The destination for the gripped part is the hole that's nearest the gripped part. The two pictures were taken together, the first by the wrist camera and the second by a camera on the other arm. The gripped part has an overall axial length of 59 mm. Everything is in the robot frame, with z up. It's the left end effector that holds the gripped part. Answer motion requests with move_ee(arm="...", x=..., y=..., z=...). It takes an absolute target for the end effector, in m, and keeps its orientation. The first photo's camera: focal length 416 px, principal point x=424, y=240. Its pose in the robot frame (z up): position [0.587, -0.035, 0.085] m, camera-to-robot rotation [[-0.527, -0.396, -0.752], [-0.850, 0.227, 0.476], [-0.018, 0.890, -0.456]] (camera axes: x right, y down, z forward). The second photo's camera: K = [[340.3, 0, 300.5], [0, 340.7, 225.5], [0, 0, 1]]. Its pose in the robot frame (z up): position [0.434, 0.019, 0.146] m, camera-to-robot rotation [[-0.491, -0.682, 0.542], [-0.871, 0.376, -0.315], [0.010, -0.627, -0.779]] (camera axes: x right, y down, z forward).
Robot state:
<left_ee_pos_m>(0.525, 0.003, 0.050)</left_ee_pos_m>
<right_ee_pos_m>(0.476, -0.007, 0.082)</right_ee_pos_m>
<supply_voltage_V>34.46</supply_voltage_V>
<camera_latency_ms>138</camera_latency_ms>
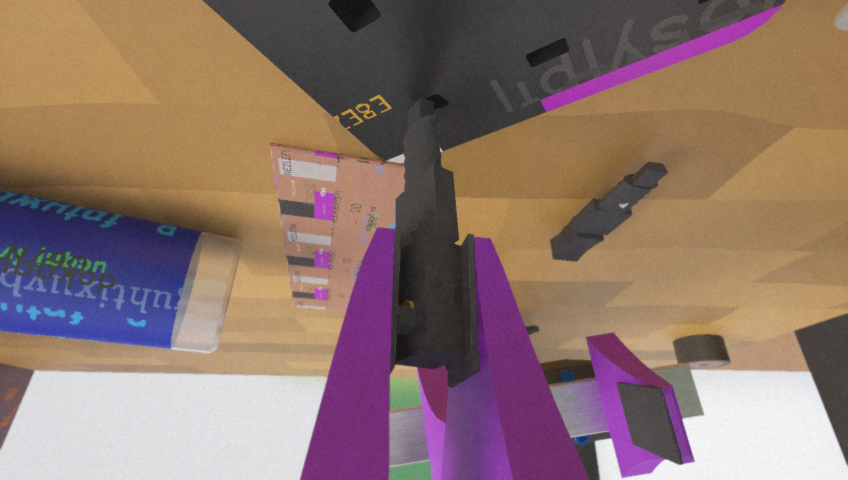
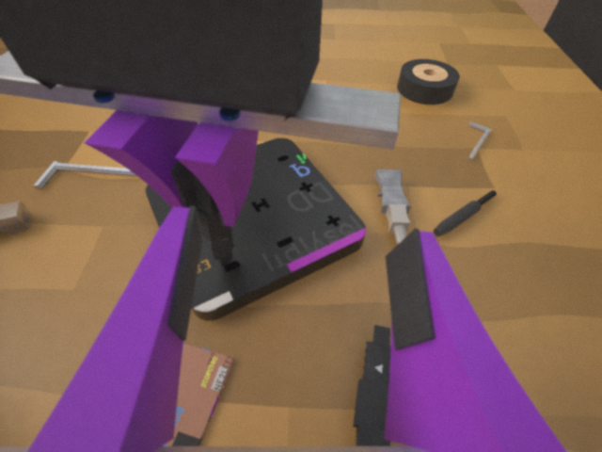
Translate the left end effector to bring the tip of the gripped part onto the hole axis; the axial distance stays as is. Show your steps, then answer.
Now at (0.525, 0.003, 0.050)
Move by (-0.002, -0.002, 0.000)
x: 0.525 - 0.002 = 0.523
y: 0.003 - 0.002 = 0.001
z: 0.050 + 0.000 = 0.050
Final answer: move_ee(arm="left", x=0.523, y=0.001, z=0.050)
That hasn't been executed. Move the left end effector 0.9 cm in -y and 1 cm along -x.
move_ee(arm="left", x=0.515, y=-0.006, z=0.050)
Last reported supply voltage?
34.46 V
